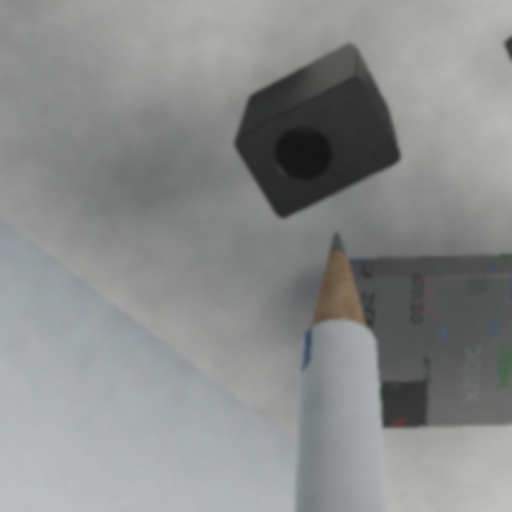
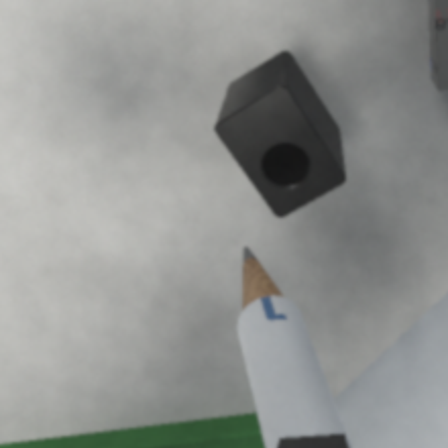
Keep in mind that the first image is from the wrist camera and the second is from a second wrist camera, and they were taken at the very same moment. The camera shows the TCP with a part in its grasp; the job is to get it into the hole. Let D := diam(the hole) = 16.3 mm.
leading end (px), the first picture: [337, 234]
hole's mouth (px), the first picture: [303, 154]
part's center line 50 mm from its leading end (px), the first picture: [339, 427]
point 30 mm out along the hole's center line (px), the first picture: [300, 193]
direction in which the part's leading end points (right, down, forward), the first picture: [0.00, -0.57, 0.82]
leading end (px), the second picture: [246, 248]
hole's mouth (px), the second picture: [285, 166]
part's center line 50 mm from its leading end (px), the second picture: [286, 378]
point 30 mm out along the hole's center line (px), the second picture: [283, 204]
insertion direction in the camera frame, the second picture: [0.00, -0.37, 0.93]
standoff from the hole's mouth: 71.4 mm
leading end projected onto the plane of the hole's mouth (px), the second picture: [262, 143]
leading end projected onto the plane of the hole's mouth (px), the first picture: [333, 130]
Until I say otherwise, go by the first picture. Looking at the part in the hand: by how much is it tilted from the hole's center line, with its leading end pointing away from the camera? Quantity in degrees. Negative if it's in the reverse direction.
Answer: -13.3
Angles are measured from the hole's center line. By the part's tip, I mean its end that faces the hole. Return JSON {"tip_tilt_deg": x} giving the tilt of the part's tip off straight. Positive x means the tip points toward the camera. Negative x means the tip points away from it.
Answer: {"tip_tilt_deg": 13.3}
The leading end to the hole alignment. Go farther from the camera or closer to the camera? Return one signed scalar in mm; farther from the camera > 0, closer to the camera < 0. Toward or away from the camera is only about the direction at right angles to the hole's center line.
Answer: +7.7
